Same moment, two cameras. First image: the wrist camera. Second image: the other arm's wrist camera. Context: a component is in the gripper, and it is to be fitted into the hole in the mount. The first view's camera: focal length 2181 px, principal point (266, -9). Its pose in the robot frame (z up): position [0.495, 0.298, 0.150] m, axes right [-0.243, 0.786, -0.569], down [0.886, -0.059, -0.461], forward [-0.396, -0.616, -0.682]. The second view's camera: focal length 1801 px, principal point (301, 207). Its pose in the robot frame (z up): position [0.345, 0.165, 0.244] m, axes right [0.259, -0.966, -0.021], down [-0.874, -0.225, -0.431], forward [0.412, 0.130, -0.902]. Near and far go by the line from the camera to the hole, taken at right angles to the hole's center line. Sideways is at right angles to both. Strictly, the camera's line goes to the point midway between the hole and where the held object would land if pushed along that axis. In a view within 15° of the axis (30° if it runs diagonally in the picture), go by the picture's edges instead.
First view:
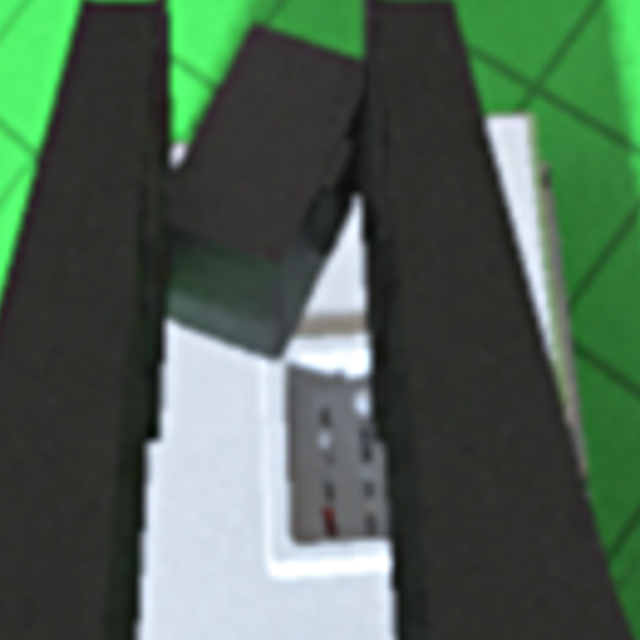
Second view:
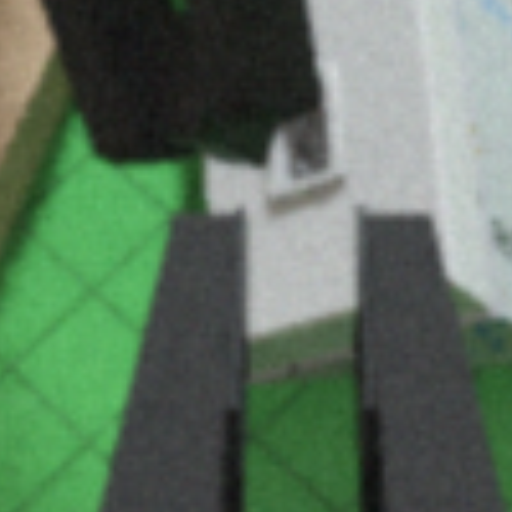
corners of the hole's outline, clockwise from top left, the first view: (281, 357), (394, 348), (408, 538), (289, 547)
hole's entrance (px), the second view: (300, 130)

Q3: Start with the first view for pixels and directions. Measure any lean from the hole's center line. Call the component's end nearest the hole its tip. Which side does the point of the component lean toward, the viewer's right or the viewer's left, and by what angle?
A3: The viewer's left, 6.4°
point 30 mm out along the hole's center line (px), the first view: (305, 255)
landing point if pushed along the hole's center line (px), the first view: (291, 370)
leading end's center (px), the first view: (265, 257)
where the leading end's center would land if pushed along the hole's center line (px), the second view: (326, 163)
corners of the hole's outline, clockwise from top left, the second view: (269, 92), (322, 73), (331, 169), (277, 186)
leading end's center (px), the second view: (258, 112)
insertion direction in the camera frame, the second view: [0.49, 0.34, 0.80]
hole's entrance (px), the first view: (343, 445)

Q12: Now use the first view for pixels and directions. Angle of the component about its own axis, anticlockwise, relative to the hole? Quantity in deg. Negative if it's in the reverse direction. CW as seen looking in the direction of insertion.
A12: -24.7

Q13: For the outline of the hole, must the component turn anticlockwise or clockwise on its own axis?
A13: anticlockwise
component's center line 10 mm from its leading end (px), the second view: (211, 86)
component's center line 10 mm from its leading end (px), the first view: (265, 181)

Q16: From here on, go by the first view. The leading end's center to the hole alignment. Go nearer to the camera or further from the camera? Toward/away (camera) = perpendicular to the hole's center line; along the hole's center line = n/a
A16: nearer

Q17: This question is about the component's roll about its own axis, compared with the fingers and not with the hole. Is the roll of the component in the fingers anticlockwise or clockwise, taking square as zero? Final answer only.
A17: clockwise
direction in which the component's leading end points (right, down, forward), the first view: [0.00, 0.60, 0.80]

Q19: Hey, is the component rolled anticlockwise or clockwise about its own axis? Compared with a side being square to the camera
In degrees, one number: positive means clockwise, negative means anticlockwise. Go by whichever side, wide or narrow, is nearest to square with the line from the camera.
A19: 22.9

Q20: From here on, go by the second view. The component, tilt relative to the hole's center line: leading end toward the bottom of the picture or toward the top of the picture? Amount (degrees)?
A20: 5.6 degrees up
